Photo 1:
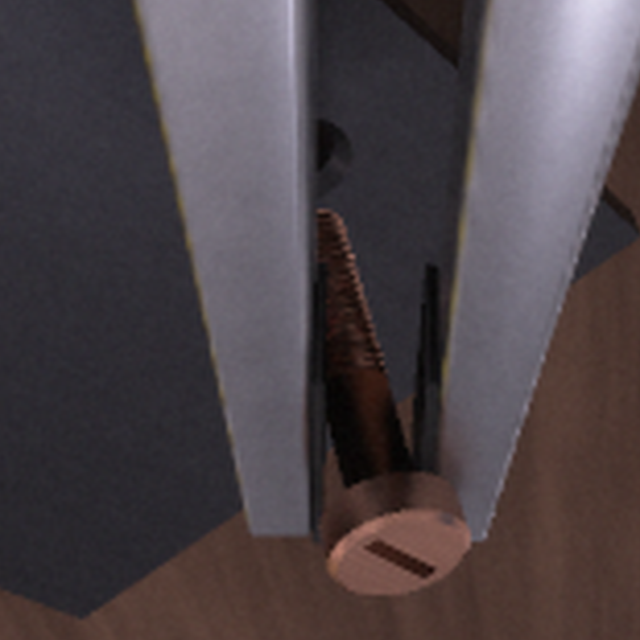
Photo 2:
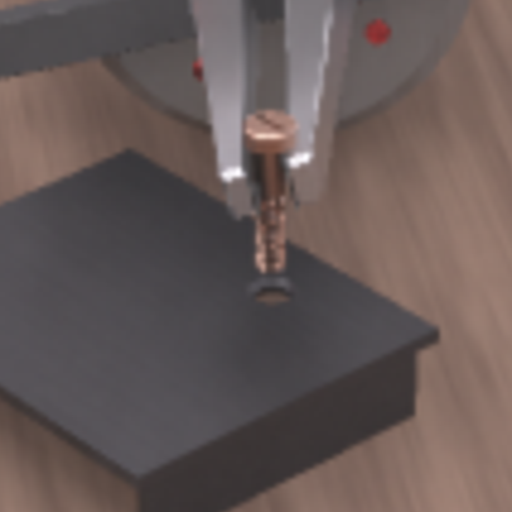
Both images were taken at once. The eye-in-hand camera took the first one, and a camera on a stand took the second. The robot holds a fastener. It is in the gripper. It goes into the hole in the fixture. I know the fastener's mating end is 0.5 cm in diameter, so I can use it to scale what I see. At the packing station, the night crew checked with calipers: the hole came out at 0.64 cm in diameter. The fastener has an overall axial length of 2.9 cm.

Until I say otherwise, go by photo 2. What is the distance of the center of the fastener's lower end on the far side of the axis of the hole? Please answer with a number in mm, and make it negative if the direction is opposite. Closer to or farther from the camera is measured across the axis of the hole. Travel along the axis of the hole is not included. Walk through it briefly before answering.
Photo 2: tip at (272, 265), hole at (272, 290)
Photo 1: tip at (311, 231), hole at (294, 162)
Let g be the gap along the axis, d the offset away from photo 2's camera, and s the offset to the right in photo 2
s ≈ 0.0 mm
In photo 2 it looks 4.4 mm out along the axis: 0.84 g + 0.54 d = 4.4
In photo 1 it looks 4.9 mm out along the axis: 0.71 g - 0.69 d + 0.13 s = 4.9
Solving: g = 5.9 mm, d = -1.0 mm
Answer: -1.0

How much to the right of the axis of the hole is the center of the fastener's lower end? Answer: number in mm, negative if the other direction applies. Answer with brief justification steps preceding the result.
Tip at (272, 265), hole at (272, 290)
Gap along the axis ≈ 5.9 mm
Pushed straight in, it lands at (272, 293)
Its miss has a component of 0.1 px right
Scale that way ≈ 5.63 px/mm
Offset = 0.1 / 5.63 = 0.0 mm
Answer: 0.0

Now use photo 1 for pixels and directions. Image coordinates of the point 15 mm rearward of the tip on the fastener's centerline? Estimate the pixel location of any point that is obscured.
(354, 390)

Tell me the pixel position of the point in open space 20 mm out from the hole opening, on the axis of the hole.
(352, 370)

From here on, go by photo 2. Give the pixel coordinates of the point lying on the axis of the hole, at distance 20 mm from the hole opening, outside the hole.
(271, 194)

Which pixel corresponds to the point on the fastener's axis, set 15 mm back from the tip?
(271, 193)

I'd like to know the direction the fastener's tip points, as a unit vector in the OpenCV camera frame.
[0.02, 0.84, 0.54]

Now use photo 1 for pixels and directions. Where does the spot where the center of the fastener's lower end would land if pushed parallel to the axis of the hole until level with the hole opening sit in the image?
(295, 173)
